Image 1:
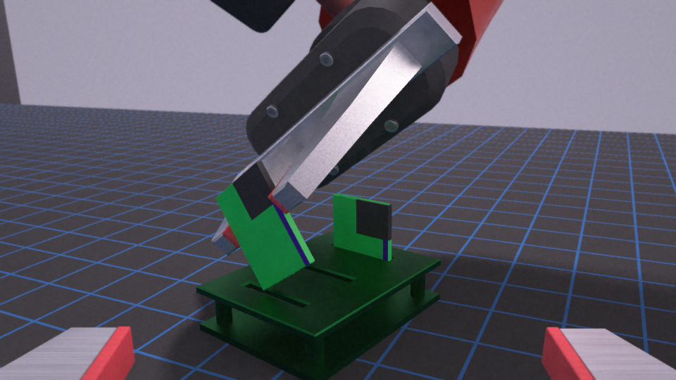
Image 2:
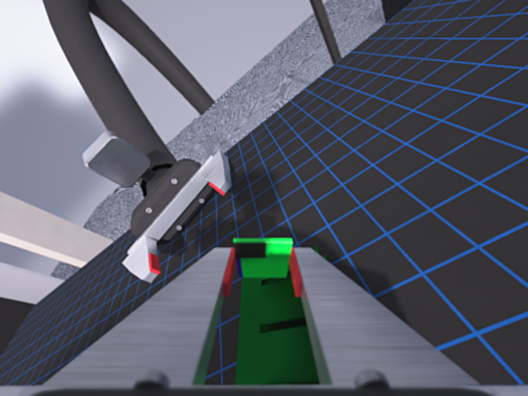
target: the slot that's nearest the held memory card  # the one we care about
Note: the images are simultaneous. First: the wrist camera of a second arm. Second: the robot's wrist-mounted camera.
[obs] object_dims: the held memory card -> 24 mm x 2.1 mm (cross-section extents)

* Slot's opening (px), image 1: (274, 293)
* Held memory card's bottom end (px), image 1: (288, 276)
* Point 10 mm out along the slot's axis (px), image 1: (272, 262)
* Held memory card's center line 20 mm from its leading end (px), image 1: (256, 215)
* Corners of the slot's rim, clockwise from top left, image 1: (243, 284), (249, 281), (308, 303), (301, 306)
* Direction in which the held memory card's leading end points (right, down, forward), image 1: [0.48, 0.87, -0.11]
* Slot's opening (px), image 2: (279, 277)
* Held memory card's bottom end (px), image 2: (262, 275)
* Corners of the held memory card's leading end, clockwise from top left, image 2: (239, 273), (285, 273), (286, 277), (239, 277)
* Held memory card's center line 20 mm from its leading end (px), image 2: (262, 255)
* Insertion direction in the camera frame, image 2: [0.56, 0.57, 0.60]
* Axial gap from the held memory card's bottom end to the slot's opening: 6.9 mm
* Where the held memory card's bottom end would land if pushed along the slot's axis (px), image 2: (269, 280)
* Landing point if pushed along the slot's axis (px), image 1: (289, 298)
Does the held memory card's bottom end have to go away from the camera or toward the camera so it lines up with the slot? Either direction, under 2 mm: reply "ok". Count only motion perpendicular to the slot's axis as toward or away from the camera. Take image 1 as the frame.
Away
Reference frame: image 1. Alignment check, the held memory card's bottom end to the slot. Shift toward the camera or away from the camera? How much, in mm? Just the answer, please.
4.2 mm away
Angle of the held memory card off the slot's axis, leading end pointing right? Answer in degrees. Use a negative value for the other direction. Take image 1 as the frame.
25
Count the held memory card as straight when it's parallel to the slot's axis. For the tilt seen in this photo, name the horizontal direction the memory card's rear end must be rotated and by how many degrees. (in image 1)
Right, 25°
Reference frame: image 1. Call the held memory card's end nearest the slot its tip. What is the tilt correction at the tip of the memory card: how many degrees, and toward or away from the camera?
25° away from the camera
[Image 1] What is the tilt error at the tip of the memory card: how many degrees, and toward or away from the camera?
25° toward the camera
